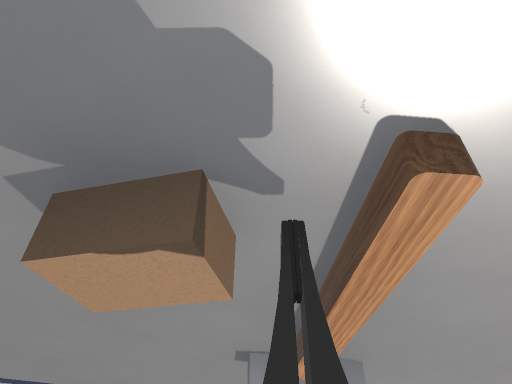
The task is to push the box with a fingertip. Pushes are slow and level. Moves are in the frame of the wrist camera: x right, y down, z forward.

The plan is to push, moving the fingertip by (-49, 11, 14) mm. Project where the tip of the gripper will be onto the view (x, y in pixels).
(164, 251)

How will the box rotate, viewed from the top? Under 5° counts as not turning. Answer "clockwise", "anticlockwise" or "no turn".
clockwise
